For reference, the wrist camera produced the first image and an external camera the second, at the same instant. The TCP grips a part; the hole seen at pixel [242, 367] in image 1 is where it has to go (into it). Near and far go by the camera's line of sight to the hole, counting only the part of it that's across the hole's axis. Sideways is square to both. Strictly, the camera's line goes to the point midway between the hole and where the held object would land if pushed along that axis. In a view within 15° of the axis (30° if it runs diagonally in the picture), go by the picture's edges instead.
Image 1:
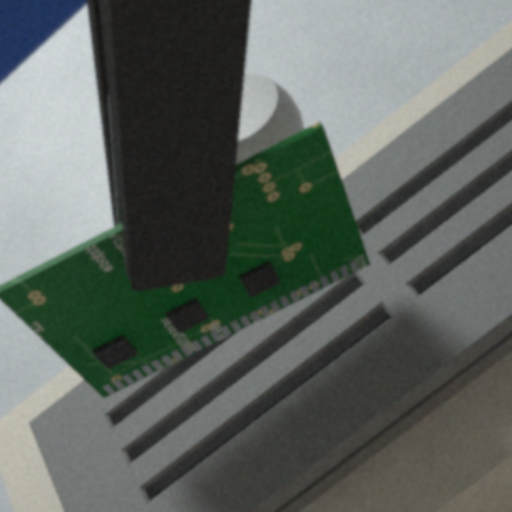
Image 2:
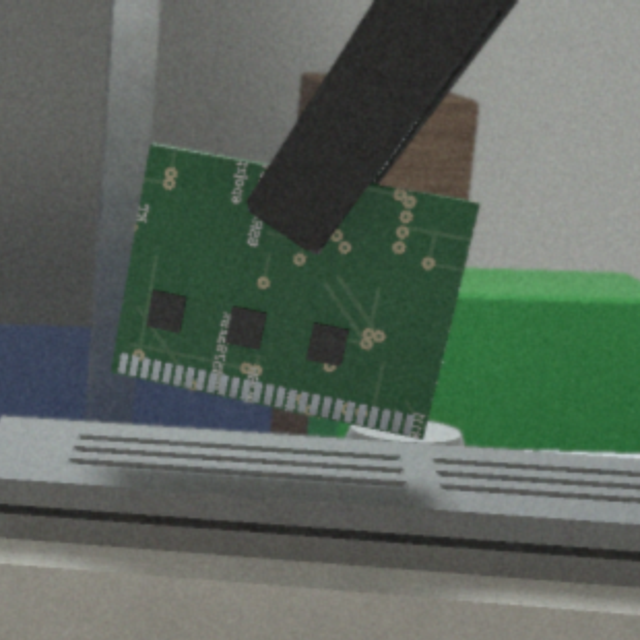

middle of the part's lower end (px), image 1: (234, 329)
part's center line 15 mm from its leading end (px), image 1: (209, 291)
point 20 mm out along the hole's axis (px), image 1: (194, 320)
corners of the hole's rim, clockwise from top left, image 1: (124, 450), (354, 273), (362, 283), (129, 461)
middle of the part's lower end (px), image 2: (263, 404)
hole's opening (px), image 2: (235, 459)
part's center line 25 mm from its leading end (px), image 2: (292, 266)
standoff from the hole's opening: 10.0 mm
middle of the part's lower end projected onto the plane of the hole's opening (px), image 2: (259, 460)
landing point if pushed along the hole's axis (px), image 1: (256, 352)
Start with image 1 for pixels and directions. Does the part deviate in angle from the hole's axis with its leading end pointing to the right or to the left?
left
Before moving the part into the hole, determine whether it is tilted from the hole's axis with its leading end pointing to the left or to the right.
left
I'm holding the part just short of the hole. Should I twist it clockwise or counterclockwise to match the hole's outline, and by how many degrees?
Counterclockwise, 9 degrees.
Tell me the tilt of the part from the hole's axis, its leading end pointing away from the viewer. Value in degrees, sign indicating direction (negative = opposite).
7
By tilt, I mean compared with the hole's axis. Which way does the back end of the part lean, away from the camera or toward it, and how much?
Toward the camera, 7 degrees.
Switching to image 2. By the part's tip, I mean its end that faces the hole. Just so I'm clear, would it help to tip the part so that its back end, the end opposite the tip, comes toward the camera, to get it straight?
No
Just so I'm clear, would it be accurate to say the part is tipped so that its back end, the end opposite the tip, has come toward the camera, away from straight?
Yes
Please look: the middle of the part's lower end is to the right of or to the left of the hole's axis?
right
